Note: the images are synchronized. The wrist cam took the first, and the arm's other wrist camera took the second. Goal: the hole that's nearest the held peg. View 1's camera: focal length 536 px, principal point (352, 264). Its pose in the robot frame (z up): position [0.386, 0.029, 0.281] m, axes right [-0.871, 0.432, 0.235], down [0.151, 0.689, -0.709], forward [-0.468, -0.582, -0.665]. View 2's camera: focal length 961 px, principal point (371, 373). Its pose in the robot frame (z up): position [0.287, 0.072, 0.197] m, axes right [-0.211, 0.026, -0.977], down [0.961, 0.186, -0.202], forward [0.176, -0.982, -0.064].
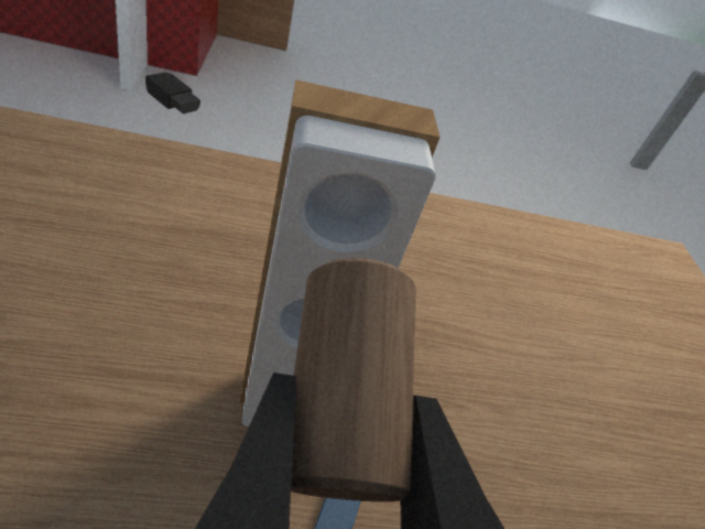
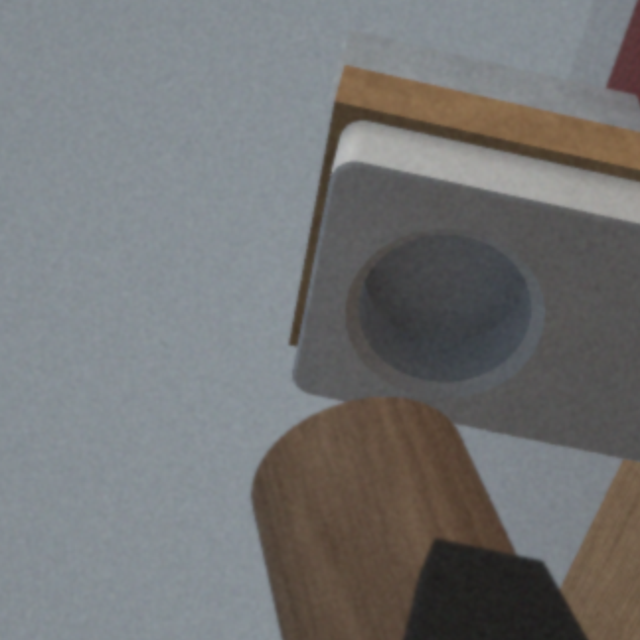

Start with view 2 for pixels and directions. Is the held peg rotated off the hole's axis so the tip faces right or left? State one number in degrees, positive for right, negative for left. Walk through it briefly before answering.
Tip at (357, 470)
20 mm back along its center line: (400, 597)
If it were straight, that would be at (342, 590)
The difference has a component of 57.7 px right
At about 9.04 px/mm, that's 57.7 / 9.04 = 6.4 mm
Its back end leans asin(6.4 / 20) = 19° that way, so its tip points left
Answer: -19
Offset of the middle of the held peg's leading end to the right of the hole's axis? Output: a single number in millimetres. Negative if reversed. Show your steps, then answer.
Tip at (357, 470), hole at (444, 318)
Gap along the axis ≈ 40.9 mm
Pushed straight in, it lands at (376, 303)
Its miss has a component of 68.1 px left
Scale that way ≈ 6.18 px/mm
Offset = 68.1 / 6.18 = 11.0 mm
Answer: -11.0
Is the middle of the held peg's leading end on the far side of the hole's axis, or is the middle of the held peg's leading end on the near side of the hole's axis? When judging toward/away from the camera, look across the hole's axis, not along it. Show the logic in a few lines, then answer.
View 2: tip at (357, 470), hole at (444, 318)
View 1: tip at (361, 281), hole at (348, 214)
Let g be the gap along the axis, d the offset away from view 2's camera, and s the offset to the right in view 2
s ≈ -11.0 mm
In view 2 it looks 19.3 mm out along the axis: 0.53 g + 0.85 d + 0.06 s = 19.3
In view 1 it looks 16.8 mm out along the axis: 0.62 g - 0.06 d + 0.78 s = 16.8
Solving: g = 40.7 mm, d = -1.9 mm
Answer: Near side
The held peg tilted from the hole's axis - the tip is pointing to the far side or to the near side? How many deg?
5° to the near side
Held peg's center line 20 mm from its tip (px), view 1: (355, 357)
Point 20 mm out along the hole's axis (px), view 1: (349, 257)
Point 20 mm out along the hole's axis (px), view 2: (443, 391)
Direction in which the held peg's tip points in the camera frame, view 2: [-0.25, -0.63, 0.73]
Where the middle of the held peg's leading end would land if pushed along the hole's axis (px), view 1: (357, 187)
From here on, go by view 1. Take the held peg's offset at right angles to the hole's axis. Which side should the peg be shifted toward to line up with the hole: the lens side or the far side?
the far side
